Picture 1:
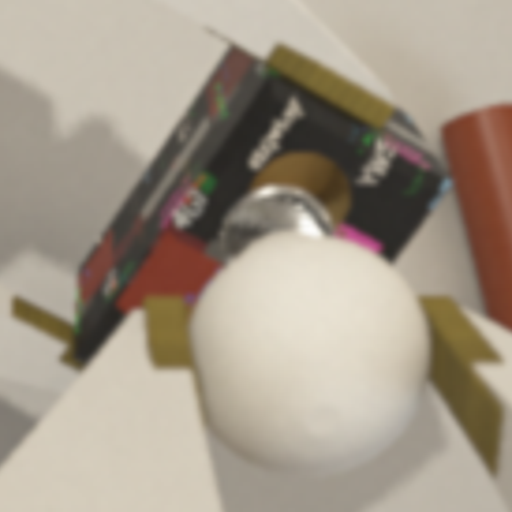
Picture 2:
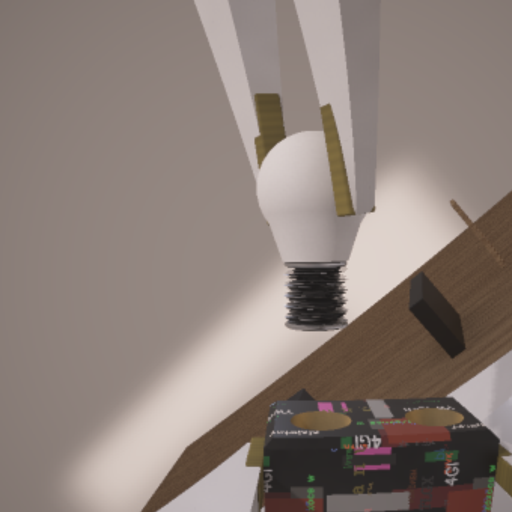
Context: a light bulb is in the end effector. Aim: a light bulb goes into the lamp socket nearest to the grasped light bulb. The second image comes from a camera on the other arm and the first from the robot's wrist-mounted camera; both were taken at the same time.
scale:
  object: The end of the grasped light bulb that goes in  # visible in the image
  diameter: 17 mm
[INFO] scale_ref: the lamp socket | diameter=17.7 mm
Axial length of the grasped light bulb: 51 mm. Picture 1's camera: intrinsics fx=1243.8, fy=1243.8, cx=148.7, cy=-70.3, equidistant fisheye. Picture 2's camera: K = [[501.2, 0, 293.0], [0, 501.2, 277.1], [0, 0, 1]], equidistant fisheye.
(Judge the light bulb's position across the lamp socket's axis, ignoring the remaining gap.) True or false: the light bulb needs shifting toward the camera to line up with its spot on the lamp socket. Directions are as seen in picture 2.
False
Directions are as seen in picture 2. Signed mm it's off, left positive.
1.5 mm
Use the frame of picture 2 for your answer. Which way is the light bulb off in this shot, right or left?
It's off to the left.
